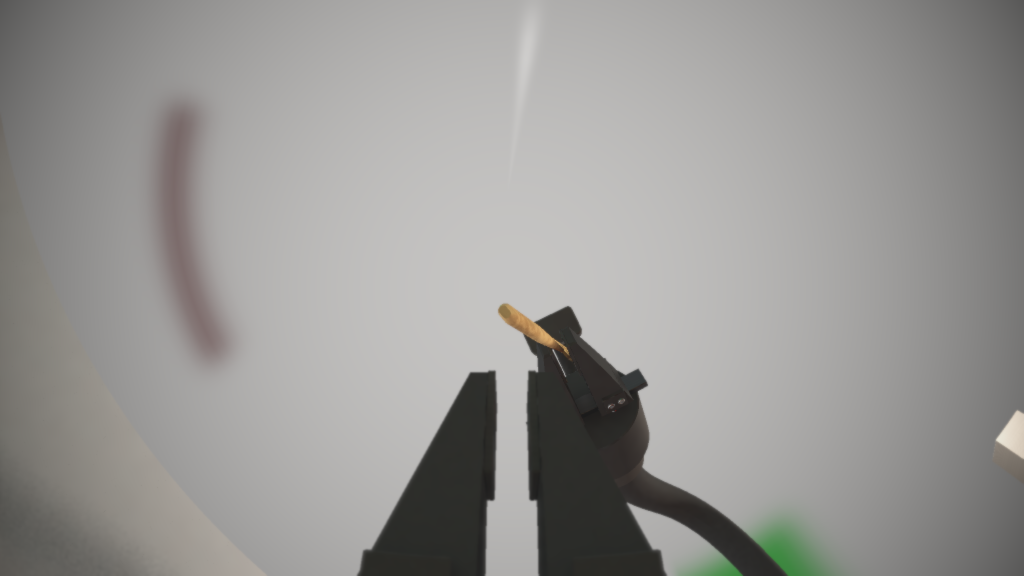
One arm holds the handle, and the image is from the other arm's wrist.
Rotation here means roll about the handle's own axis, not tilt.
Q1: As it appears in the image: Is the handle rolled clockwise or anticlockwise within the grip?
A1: anticlockwise

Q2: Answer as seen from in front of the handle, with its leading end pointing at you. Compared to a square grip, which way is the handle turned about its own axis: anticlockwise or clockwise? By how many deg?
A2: 16 deg anticlockwise
